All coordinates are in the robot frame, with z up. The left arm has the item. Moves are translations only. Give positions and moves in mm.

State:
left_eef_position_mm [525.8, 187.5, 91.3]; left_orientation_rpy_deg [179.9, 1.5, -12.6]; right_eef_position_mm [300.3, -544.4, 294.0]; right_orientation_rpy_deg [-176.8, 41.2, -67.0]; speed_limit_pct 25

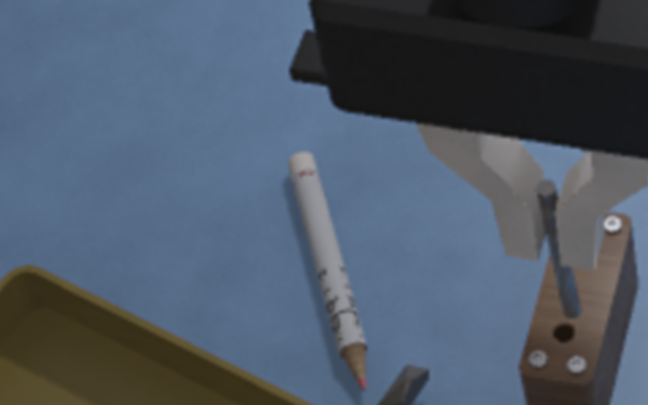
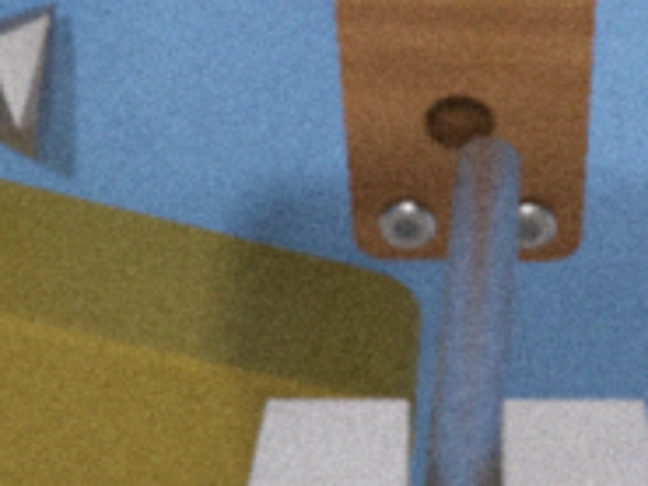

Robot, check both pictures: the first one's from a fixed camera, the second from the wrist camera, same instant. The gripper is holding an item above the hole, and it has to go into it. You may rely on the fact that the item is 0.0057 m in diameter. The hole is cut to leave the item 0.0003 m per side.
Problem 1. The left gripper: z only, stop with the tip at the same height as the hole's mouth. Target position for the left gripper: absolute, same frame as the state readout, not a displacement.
[525.8, 187.5, 82.6]

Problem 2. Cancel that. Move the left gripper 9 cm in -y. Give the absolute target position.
[525.8, 97.5, 91.3]

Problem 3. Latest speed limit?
25%
